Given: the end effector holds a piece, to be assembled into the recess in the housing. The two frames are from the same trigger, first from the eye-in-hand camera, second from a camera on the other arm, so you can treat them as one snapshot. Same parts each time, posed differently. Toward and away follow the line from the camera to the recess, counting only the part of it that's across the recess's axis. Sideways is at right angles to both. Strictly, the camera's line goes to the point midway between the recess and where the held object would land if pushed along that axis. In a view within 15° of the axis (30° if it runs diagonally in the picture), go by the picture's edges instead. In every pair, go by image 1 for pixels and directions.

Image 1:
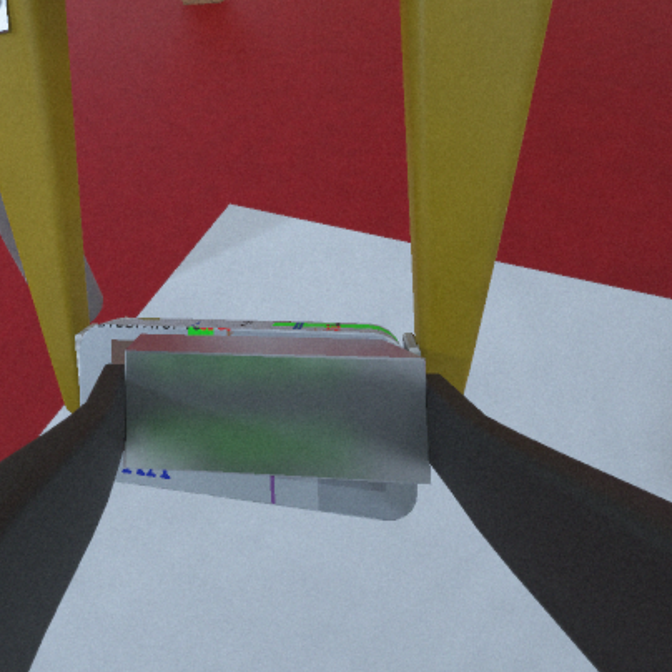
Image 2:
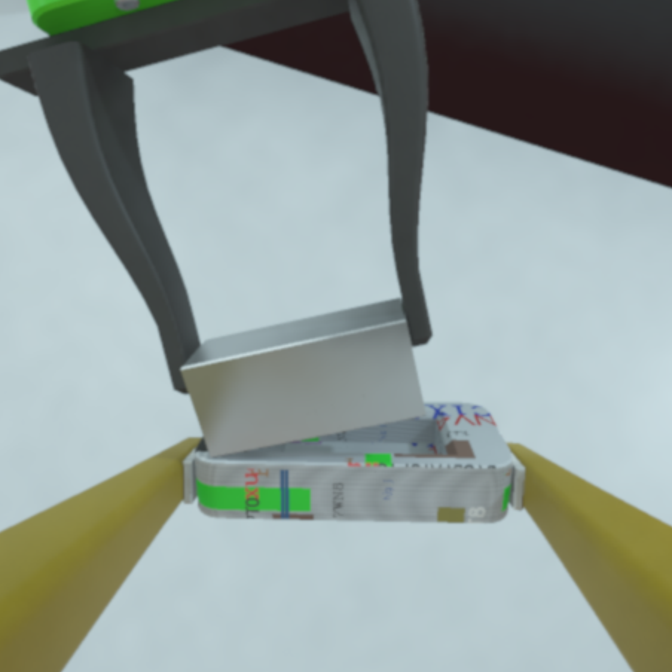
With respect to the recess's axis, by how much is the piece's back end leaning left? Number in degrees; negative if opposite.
-11
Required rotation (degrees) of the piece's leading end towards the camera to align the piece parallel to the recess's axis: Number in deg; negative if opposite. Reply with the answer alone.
+9
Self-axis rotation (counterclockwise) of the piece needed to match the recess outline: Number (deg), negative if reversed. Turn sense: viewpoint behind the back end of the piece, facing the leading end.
+1
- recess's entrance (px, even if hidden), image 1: (244, 412)

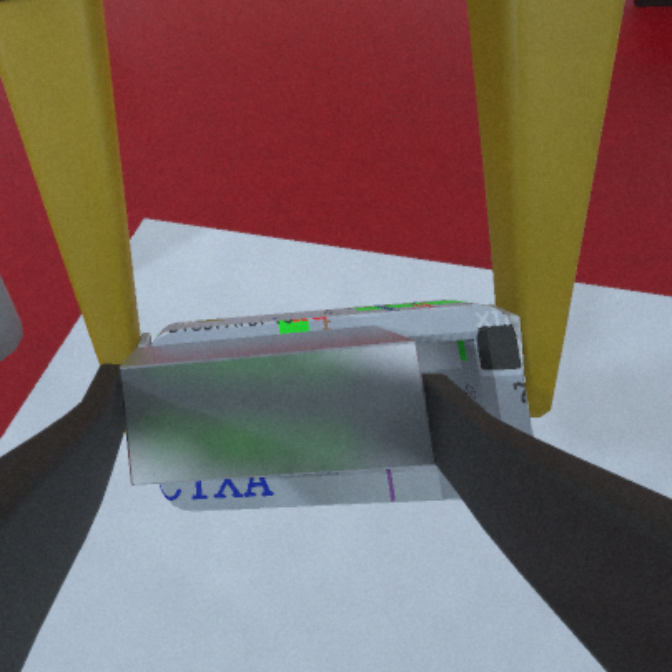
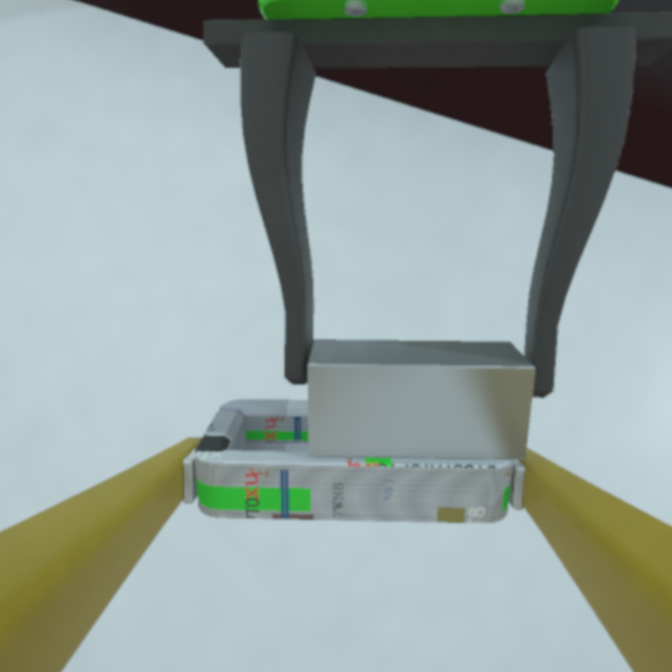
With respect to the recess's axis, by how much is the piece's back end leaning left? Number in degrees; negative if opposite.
0
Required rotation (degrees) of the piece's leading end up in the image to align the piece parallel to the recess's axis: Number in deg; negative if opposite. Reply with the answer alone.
0
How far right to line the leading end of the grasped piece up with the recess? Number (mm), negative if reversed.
+20.2
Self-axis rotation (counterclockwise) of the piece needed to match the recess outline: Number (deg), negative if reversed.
-1
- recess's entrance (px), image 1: (351, 406)

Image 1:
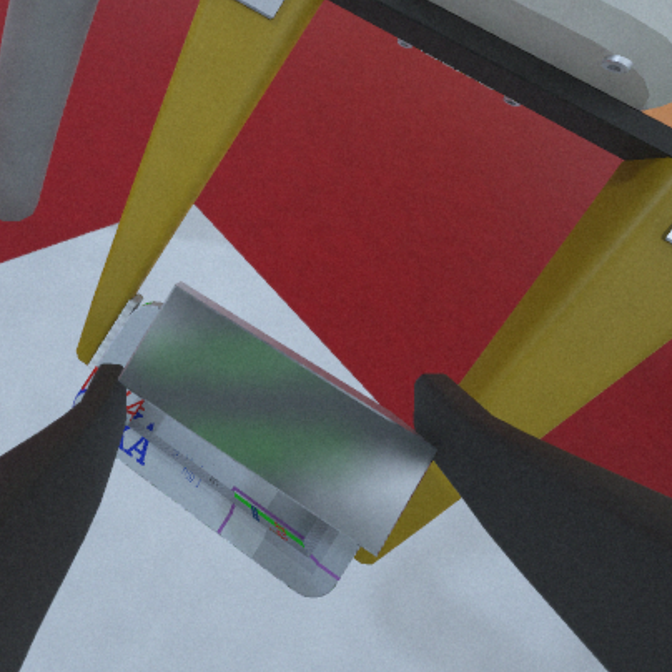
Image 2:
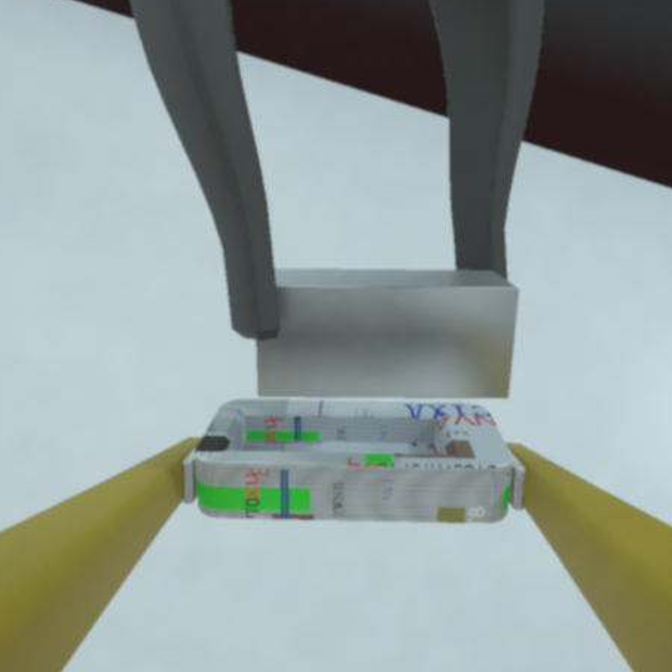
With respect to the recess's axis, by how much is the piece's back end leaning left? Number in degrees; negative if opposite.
0
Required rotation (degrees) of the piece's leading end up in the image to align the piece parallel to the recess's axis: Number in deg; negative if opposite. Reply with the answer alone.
0
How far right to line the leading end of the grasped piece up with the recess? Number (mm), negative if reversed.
-3.0
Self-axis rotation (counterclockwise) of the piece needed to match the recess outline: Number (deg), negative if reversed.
-2
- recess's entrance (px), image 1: (240, 453)

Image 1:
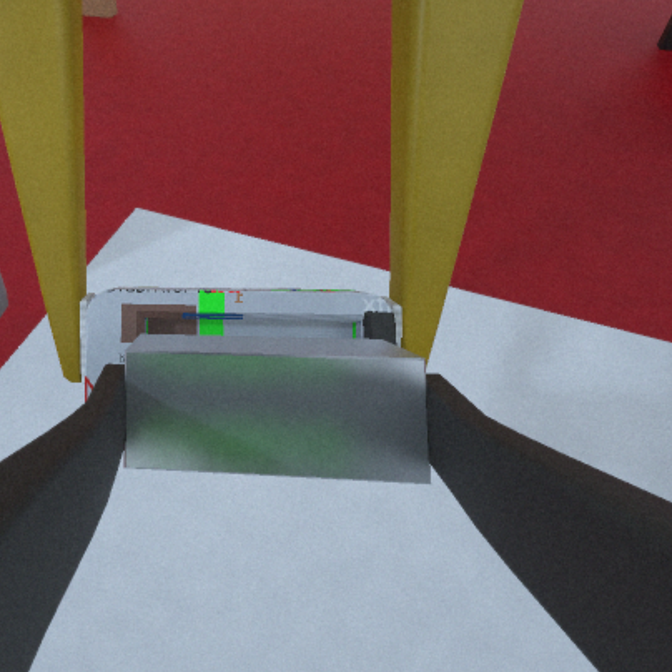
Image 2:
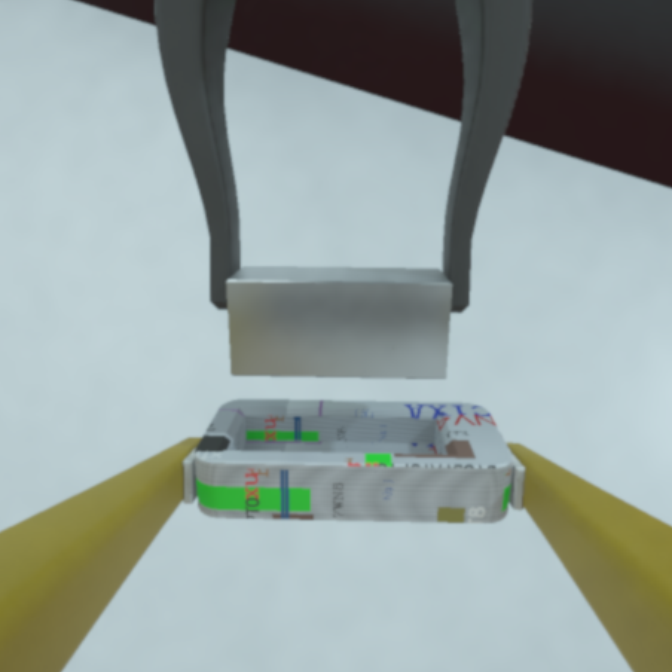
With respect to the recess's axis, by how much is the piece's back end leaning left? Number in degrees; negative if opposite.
0
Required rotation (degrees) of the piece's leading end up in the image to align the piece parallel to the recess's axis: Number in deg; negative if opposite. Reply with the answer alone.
0
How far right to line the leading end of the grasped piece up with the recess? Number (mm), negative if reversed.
0.0
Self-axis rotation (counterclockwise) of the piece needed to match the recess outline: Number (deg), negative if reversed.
0
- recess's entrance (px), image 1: (251, 367)

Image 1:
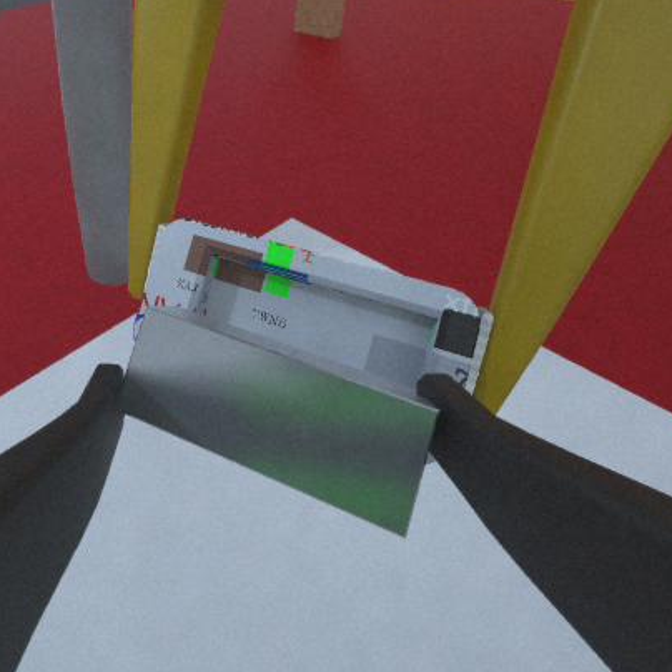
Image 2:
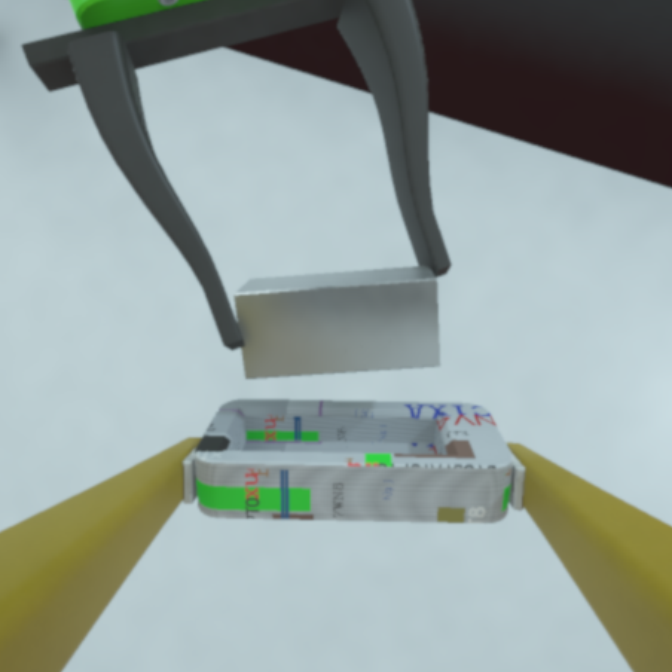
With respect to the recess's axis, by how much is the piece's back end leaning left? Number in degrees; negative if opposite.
-5
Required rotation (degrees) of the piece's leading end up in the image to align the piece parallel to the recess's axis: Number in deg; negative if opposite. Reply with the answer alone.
-2
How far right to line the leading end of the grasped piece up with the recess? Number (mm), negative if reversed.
+5.1
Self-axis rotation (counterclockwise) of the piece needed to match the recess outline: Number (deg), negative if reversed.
+1
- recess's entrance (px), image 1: (301, 329)
